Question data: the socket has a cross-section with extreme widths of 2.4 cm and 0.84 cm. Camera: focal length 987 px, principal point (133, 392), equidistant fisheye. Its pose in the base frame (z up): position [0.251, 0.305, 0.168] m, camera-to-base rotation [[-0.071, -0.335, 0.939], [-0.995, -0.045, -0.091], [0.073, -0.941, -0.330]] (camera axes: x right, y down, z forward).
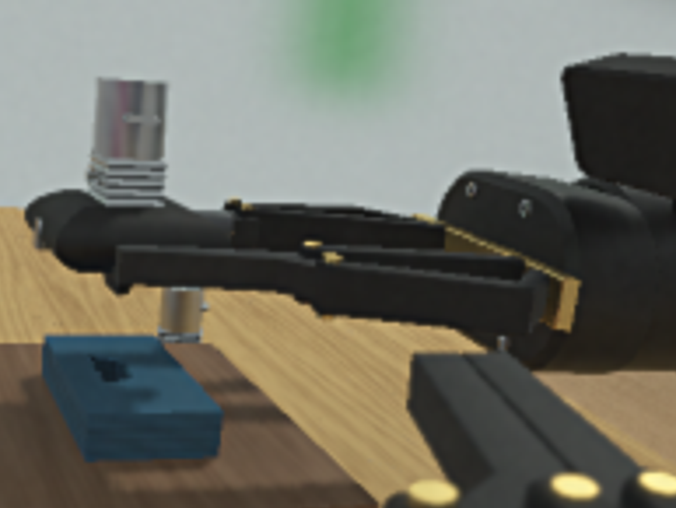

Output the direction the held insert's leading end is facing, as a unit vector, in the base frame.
[0.00, 0.00, -1.00]
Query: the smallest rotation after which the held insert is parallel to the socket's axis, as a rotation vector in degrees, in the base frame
[0, 0, 0]
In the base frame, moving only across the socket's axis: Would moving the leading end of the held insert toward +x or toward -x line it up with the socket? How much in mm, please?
Can't tell exactly from this view: somewhere between 3 mm -x and 11 mm +x. A closer look or another angle would help.
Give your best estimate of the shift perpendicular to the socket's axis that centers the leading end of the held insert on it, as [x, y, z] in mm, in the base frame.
[-0.5, 0.4, 0.0]
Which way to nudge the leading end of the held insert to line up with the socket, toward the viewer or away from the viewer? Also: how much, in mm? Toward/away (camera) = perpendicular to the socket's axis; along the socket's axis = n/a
Unclear from this view: probably between 8 mm toward and 6 mm away. I'd look again from closer, or from another side.
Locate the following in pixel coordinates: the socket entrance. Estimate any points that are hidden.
(111, 367)
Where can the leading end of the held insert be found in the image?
(117, 289)
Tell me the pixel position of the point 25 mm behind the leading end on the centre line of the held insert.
(123, 204)
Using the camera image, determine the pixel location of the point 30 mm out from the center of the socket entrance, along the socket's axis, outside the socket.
(118, 268)
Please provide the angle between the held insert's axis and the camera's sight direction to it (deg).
77°
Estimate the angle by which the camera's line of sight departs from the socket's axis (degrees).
72°
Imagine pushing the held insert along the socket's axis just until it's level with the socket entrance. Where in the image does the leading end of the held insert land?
(112, 367)
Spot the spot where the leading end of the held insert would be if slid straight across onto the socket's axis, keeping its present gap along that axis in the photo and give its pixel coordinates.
(116, 289)
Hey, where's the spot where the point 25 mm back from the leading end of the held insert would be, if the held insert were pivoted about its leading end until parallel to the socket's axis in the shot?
(123, 204)
